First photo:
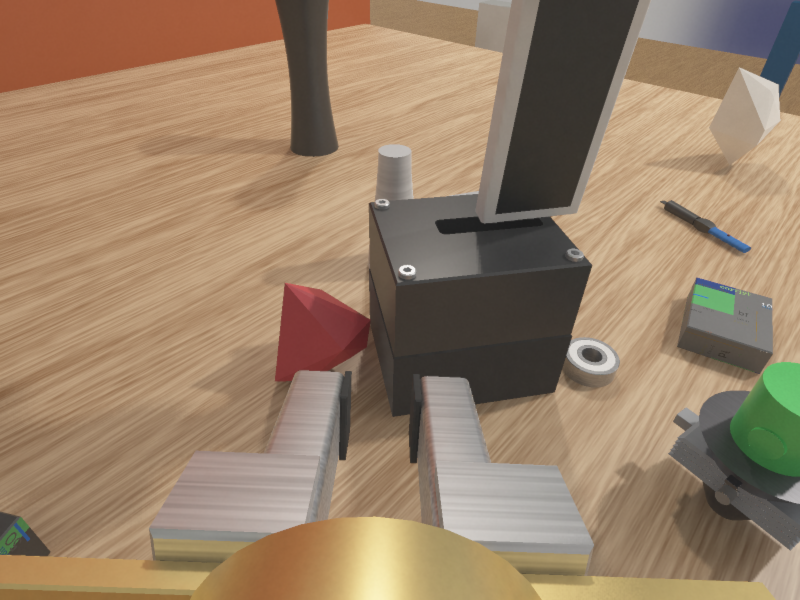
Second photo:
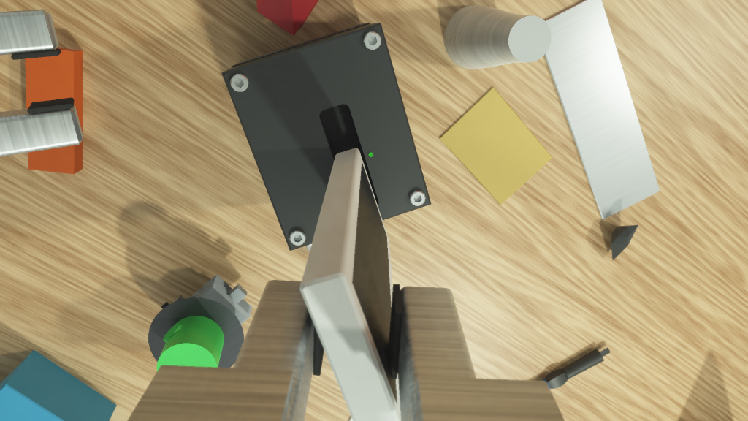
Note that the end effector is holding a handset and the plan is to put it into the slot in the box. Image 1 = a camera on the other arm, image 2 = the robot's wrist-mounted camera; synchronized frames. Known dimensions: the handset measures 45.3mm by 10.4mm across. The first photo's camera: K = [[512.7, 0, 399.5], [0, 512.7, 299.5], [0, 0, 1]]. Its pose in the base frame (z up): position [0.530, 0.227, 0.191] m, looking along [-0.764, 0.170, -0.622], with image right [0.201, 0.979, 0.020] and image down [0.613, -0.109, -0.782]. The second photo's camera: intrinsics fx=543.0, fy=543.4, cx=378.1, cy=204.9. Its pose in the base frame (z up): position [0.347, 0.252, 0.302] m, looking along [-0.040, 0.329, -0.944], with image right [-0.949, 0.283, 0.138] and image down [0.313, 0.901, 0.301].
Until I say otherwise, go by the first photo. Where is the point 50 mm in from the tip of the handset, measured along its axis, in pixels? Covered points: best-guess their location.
[554, 103]

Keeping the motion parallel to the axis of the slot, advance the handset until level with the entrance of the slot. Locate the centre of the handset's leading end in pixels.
[524, 219]

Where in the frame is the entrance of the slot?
[489, 222]

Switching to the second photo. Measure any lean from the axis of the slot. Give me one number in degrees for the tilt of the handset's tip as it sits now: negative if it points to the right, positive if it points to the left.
-8°

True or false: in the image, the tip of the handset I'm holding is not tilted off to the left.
True

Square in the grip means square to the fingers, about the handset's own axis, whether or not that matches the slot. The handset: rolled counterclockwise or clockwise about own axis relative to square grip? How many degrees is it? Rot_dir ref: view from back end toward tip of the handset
counterclockwise, 21°

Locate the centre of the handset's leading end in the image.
[363, 199]

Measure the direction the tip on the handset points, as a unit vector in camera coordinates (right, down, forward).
[-0.01, -0.33, 0.94]

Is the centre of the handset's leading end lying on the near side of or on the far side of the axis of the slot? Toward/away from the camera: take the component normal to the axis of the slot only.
far side

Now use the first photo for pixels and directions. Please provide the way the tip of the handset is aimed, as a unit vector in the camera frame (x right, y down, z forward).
[-0.04, 0.69, 0.72]

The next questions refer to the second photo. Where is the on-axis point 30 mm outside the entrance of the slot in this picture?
[357, 179]

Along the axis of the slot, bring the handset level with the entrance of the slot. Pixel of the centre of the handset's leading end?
[362, 197]

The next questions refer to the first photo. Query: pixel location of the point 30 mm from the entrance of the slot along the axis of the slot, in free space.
[498, 158]

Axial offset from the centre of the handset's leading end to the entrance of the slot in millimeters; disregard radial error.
3.4 mm

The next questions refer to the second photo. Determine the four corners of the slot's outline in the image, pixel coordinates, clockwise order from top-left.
[317, 111], [347, 102], [380, 207], [352, 216]

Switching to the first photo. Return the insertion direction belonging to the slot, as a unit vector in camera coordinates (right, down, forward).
[-0.02, 0.78, 0.62]

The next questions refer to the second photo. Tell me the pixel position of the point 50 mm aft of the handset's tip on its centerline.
[360, 246]

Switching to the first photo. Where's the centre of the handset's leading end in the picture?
[526, 212]

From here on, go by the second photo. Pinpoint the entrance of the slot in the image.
[350, 161]

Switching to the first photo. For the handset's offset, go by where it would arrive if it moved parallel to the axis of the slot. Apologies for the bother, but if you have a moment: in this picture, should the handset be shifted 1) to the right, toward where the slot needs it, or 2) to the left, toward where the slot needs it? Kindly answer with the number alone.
2

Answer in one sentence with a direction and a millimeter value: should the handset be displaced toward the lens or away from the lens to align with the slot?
It should be displaced 7.5 mm toward the lens.
